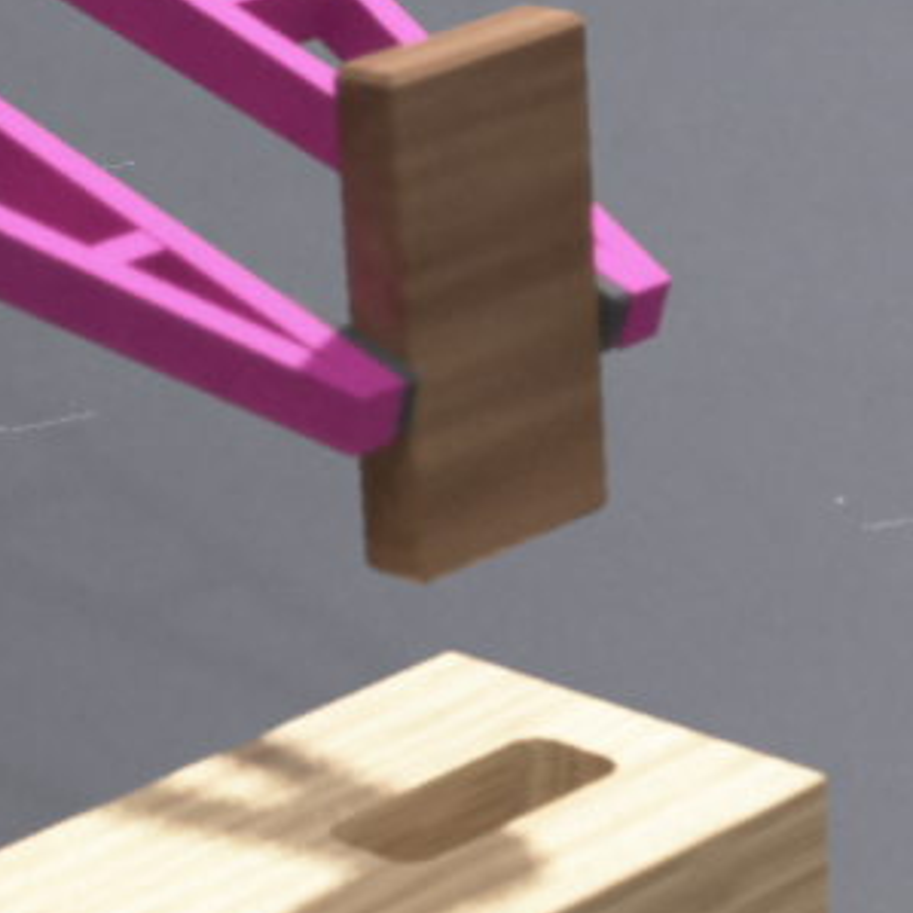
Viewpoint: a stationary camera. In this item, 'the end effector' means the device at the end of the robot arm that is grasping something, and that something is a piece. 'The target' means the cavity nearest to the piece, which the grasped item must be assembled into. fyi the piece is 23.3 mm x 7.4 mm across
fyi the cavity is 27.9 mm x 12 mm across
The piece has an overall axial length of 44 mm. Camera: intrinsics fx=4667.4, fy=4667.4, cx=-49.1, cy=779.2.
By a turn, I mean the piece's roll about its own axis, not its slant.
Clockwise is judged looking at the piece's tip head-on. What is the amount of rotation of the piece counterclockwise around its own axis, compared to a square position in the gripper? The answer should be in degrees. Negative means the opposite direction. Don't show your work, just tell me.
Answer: 0
